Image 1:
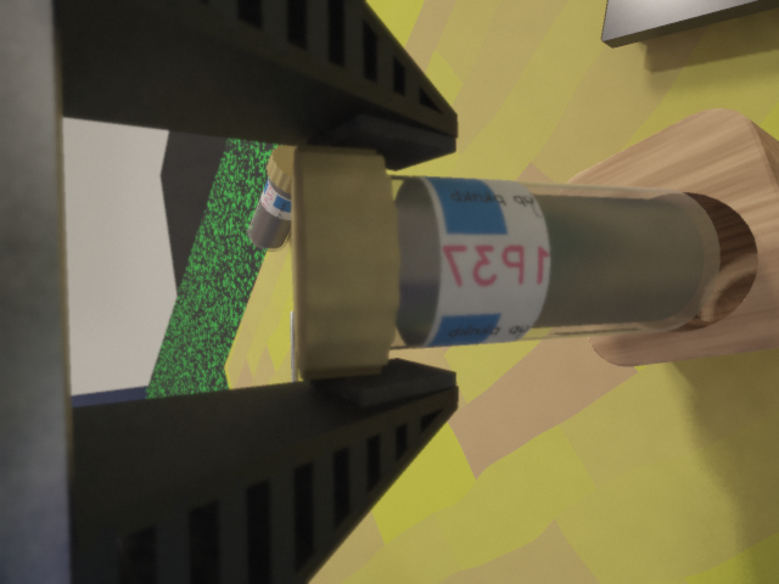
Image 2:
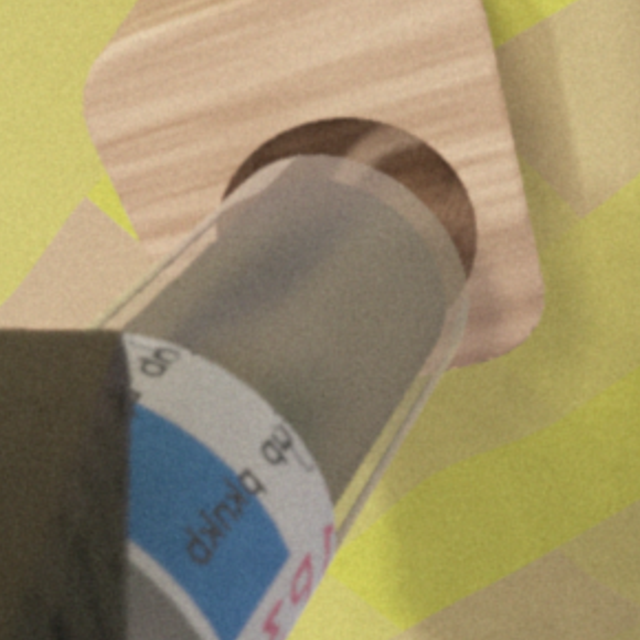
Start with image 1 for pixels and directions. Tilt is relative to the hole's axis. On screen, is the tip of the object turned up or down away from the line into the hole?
up

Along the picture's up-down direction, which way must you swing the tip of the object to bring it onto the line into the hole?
Downward

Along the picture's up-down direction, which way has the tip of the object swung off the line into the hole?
Upward

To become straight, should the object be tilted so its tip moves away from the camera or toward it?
It should be tilted so its tip moves away from the camera.

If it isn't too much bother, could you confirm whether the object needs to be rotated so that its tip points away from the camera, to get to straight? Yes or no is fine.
Yes

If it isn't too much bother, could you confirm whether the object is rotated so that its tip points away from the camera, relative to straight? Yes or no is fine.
No
